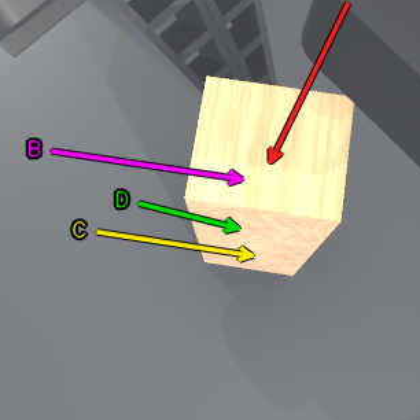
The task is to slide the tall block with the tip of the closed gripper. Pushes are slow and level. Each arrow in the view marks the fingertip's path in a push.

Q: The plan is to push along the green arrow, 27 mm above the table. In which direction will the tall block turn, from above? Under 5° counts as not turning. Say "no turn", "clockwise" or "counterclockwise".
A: counterclockwise
